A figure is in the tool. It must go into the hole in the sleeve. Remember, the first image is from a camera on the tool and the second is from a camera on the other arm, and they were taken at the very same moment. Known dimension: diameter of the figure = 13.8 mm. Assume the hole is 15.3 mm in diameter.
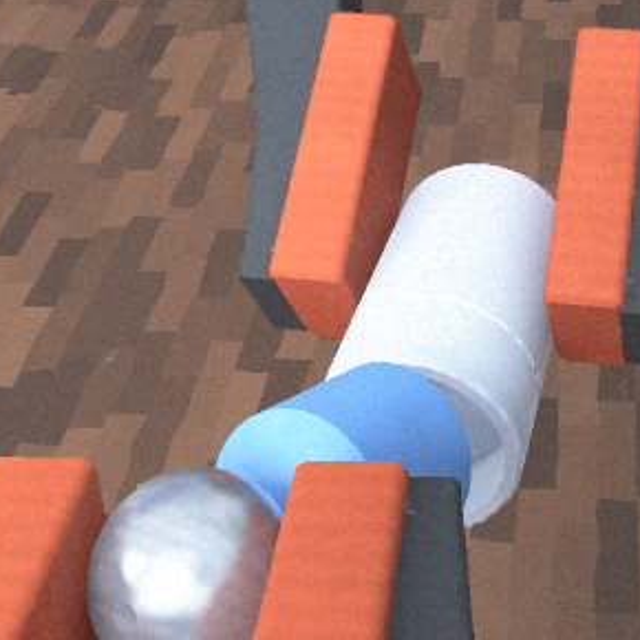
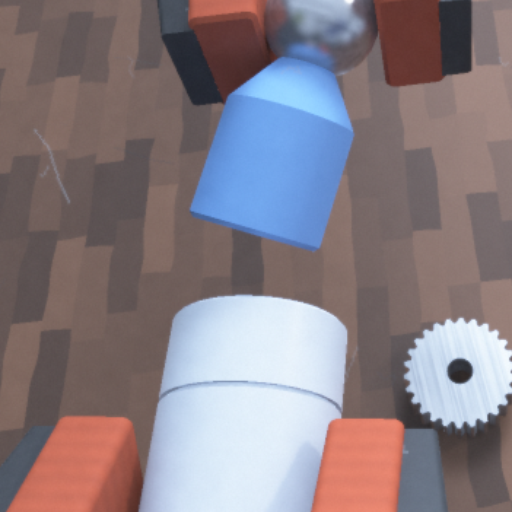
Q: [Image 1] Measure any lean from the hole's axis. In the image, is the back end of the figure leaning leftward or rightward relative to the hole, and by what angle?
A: Leftward, 21°
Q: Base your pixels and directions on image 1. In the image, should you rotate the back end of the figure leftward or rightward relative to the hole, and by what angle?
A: Rightward, 21°
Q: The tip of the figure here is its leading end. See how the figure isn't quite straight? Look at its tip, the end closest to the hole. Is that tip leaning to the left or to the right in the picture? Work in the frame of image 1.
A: Right
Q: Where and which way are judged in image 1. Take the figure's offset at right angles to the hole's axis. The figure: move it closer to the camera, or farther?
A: Farther
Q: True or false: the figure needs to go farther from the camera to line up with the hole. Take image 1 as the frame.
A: True
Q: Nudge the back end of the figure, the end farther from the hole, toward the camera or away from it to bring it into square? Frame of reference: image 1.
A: Away from it
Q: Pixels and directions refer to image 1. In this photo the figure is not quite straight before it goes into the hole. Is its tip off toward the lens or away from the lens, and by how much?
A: Away from the lens, 16°
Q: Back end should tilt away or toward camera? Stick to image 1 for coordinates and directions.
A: away
